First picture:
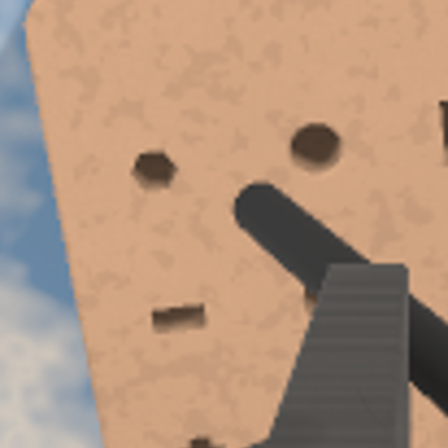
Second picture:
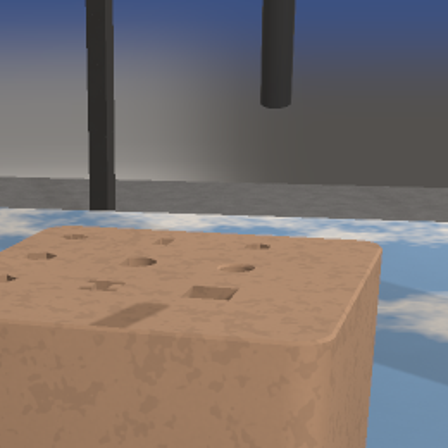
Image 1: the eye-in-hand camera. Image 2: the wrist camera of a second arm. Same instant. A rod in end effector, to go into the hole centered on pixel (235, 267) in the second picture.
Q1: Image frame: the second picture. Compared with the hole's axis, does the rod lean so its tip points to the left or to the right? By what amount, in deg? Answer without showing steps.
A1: right, 1°
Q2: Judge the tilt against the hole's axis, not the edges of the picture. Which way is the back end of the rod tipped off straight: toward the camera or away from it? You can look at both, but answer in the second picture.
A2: The back end is tipped toward the camera.
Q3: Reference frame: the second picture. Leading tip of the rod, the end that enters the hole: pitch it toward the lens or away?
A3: Toward the lens
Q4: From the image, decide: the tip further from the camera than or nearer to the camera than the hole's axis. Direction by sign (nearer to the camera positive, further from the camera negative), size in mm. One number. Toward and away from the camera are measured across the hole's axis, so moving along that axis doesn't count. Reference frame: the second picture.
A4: -5.4
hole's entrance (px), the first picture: (316, 150)
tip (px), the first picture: (259, 208)
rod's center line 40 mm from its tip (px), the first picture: (416, 341)
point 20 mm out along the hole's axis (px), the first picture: (324, 213)
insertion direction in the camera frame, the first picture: [-0.13, -0.35, 0.93]
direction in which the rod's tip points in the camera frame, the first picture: [-0.42, -0.25, 0.87]
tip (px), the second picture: (275, 102)
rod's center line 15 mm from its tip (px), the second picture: (278, 15)
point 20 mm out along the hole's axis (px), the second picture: (239, 154)
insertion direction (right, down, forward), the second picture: [0.01, 0.91, 0.41]
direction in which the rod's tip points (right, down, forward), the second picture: [0.07, 0.74, 0.67]
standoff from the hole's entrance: 28.2 mm
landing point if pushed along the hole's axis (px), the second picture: (268, 261)
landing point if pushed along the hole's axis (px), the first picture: (256, 119)
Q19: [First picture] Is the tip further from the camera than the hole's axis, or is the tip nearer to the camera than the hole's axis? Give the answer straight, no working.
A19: nearer
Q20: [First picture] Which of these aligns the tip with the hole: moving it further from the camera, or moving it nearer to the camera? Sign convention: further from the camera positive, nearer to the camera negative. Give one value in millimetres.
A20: 4.4
